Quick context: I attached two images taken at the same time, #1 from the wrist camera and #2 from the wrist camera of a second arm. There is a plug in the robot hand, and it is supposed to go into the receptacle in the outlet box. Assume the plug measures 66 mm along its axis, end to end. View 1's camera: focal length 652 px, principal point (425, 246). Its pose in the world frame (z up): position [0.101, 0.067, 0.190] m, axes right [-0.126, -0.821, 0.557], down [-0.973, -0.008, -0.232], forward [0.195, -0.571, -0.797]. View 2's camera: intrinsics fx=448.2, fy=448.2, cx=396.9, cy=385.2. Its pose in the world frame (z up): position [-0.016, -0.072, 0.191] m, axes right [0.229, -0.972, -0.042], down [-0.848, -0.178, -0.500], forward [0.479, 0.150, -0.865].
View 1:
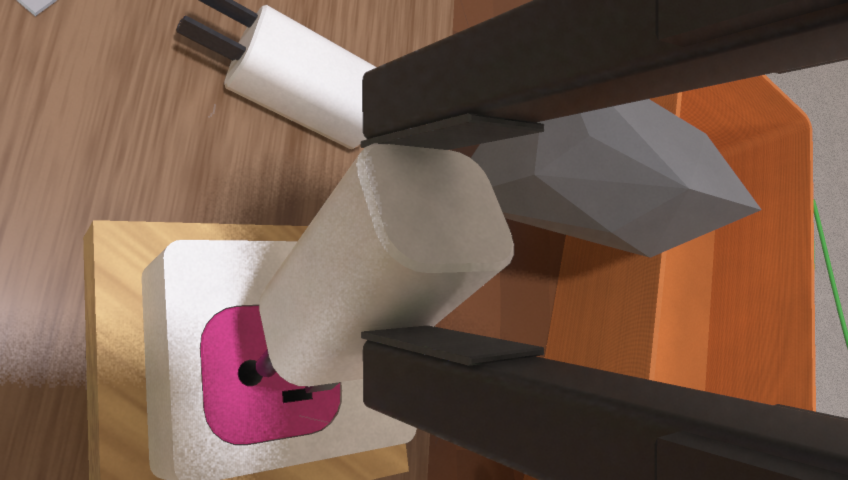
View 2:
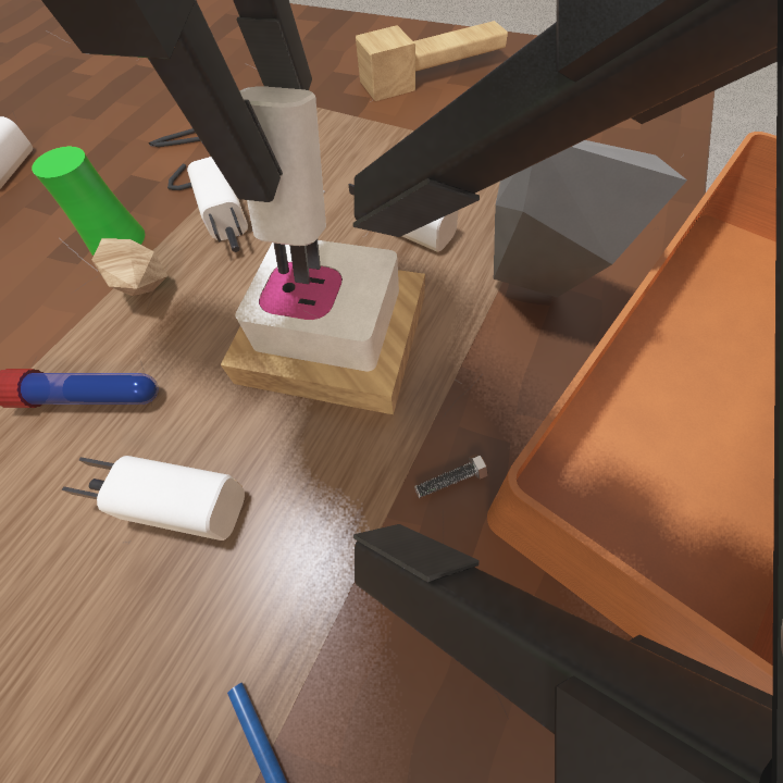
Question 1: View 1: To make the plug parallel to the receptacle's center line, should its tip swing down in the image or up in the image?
up
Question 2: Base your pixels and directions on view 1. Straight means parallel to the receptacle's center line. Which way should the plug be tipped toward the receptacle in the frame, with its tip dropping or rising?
rising
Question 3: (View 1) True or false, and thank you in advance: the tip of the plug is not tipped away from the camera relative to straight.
True
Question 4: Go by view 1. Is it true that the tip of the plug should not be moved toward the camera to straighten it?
Yes
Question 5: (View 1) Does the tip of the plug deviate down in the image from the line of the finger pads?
yes
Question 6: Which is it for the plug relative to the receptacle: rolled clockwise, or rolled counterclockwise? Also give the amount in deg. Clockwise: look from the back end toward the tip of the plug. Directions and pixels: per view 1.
counterclockwise, 0.8 degrees
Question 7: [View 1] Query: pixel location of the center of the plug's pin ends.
(290, 364)
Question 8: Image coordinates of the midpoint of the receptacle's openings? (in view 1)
(274, 370)
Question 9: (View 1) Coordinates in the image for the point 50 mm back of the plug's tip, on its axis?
(393, 254)
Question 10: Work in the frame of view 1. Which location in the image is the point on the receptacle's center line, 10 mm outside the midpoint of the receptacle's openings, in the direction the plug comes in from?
(291, 366)
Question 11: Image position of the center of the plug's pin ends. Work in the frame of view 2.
(296, 274)
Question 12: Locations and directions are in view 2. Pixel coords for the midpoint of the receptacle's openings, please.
(300, 289)
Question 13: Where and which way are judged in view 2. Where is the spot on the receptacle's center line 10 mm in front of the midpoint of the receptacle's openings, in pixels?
(295, 273)
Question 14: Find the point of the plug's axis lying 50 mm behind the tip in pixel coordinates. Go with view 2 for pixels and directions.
(279, 147)
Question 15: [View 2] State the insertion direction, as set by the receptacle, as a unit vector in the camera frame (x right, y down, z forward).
[0.04, 0.50, 0.87]
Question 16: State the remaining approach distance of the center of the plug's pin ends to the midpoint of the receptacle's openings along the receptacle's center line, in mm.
9.2 mm
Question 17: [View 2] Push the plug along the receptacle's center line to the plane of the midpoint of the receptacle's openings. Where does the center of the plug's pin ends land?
(301, 288)
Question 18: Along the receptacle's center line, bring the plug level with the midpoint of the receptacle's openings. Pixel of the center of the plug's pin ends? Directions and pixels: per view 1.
(275, 368)
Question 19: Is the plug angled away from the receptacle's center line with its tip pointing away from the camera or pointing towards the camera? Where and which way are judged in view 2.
towards
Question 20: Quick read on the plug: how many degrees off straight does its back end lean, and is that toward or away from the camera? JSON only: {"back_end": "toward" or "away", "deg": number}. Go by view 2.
{"back_end": "away", "deg": 14.3}
